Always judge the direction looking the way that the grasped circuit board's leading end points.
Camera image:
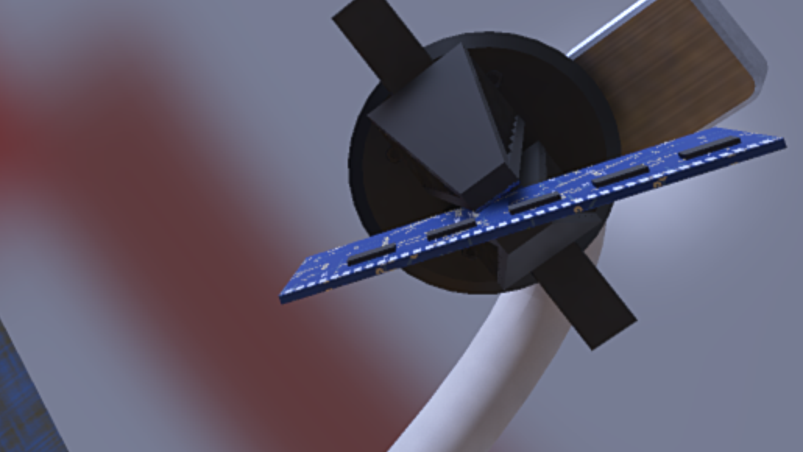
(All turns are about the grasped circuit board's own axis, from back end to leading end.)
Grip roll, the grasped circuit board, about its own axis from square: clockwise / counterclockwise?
counterclockwise
